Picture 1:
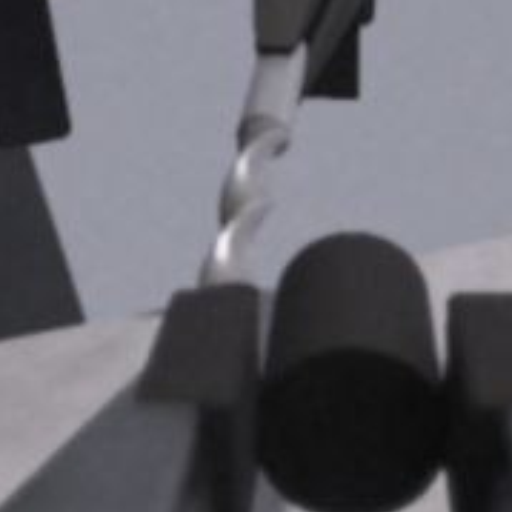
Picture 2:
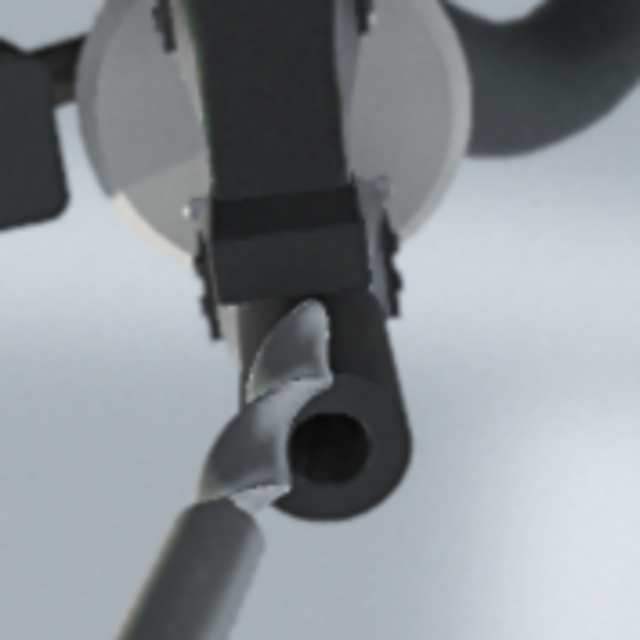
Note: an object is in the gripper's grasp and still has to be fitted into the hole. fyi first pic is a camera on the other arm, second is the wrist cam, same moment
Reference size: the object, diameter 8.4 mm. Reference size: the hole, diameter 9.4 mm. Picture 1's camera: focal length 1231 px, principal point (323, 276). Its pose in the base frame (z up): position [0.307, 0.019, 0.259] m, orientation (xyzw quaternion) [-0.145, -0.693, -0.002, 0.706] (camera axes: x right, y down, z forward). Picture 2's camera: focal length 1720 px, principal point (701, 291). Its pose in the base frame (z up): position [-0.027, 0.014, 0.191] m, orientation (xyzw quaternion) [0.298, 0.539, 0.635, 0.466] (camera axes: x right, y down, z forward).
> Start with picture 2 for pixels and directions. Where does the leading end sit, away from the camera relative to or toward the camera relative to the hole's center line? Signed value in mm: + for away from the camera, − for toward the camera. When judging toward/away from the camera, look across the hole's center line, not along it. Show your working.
Picture 2: leading end at (310, 334), hole at (329, 449)
Picture 1: leading end at (228, 294), hole at (352, 304)
Let g be the gap along the axis, d the offset away from picture 2's camera, and s the offset to the right in picture 2
s ≈ -0.5 mm
In picture 2 it looks -12.9 mm out along the axis: 0.44 g + 0.9 d = -12.9
In picture 1 it looks -15.6 mm across the axis (right is positive): 1.0 d + 0.01 s = -15.6
Solving: g = 2.6 mm, d = -15.6 mm
Final answer: -15.6
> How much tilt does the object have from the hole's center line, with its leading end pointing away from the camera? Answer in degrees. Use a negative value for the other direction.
-3
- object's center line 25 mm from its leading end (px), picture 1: (250, 194)
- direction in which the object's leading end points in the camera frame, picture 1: [-0.06, 0.56, -0.83]
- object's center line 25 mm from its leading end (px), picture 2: (260, 445)
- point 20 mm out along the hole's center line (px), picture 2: (339, 533)
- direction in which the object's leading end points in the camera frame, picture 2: [-0.01, -0.41, 0.91]
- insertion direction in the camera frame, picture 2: [-0.25, -0.35, 0.90]
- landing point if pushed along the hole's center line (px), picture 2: (310, 325)
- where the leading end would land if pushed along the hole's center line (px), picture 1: (226, 301)
